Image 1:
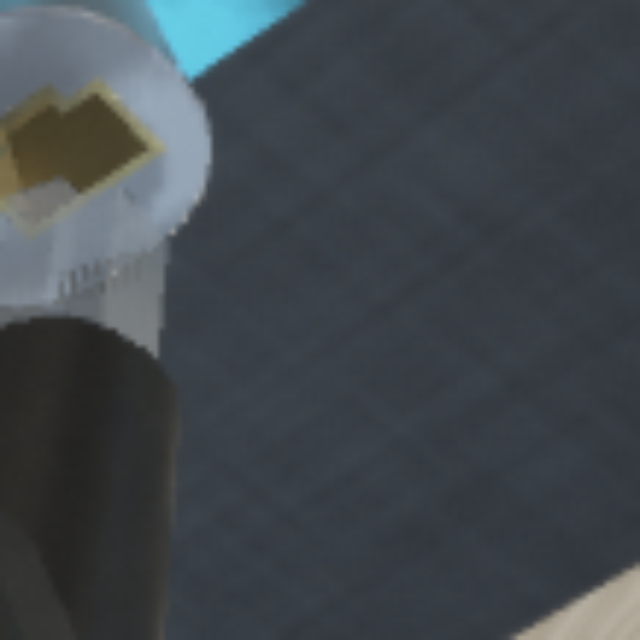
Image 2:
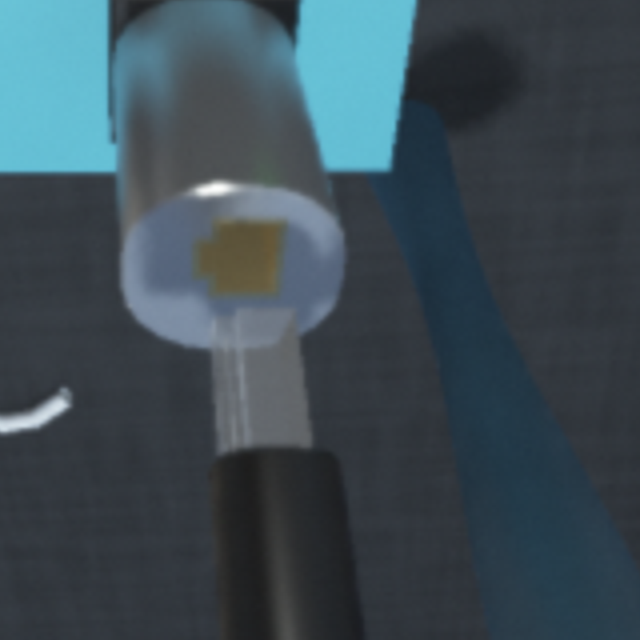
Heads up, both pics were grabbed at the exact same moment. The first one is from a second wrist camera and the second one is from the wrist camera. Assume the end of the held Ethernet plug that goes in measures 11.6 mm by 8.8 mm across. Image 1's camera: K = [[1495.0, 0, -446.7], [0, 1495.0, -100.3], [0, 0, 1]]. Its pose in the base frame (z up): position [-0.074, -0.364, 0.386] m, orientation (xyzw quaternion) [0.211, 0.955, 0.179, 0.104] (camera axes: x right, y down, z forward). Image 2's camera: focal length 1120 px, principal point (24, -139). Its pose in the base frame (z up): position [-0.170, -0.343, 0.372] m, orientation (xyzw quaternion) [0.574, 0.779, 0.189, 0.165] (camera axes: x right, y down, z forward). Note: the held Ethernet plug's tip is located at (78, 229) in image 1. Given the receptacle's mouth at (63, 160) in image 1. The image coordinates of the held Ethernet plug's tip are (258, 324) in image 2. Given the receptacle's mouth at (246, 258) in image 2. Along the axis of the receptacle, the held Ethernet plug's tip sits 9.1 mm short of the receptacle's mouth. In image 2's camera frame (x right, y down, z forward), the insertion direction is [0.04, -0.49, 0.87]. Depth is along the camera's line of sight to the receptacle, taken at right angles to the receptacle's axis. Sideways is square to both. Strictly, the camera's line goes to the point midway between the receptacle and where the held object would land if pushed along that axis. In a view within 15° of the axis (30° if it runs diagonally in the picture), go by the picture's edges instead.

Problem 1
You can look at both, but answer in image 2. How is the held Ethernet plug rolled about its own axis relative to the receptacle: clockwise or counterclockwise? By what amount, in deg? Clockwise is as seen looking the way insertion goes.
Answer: Clockwise, 3°

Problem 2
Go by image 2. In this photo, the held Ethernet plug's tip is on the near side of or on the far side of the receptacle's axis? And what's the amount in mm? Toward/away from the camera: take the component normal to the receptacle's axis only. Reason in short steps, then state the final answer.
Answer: Image 2: tip at (258, 324), receptacle at (246, 258)
Image 1: tip at (78, 229), receptacle at (63, 160)
Let g be the gap along the axis, d the offset away from image 2's camera, and s the offset to the right in image 2
s ≈ 0.0 mm
In image 2 it looks 7.4 mm out along the axis: 0.75 g + 0.66 d = 7.4
In image 1 it looks -0.7 mm across the axis (right is positive): -0.85 d + 0.53 s = -0.7
Solving: g = 9.1 mm, d = 0.8 mm
Answer: Far side, 0.8 mm

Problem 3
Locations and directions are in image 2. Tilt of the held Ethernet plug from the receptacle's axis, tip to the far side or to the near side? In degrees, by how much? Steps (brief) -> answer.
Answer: If it were straight, the held Ethernet plug would be seen about 52° from end-on
It's seen about 72° from end-on
Its tail end leans 72 - 52 = 20° to the far side, so its tip points to the near side
Answer: Near side, 20°

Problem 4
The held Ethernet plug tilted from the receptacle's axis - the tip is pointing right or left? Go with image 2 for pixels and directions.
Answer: Right

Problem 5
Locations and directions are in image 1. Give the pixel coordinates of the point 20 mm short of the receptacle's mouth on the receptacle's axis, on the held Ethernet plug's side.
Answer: (114, 309)

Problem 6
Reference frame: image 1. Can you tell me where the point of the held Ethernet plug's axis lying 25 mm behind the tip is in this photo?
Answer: (38, 499)

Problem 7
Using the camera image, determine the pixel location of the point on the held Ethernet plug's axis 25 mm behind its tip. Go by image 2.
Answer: (283, 569)

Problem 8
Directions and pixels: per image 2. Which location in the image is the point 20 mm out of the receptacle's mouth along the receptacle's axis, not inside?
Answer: (271, 403)

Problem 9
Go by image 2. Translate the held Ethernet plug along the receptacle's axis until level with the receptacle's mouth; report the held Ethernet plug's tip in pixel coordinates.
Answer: (248, 263)

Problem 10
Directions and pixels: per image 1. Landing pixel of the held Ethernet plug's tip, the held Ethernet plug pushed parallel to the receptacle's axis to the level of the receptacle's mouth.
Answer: (57, 167)
